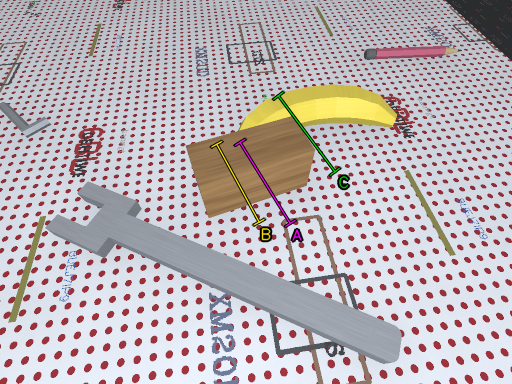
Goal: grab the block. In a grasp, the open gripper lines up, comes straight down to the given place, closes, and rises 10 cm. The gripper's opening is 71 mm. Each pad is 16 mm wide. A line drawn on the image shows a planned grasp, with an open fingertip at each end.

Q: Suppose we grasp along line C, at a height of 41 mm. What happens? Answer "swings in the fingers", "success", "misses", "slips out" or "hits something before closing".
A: misses

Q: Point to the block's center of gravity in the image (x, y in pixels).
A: (250, 167)
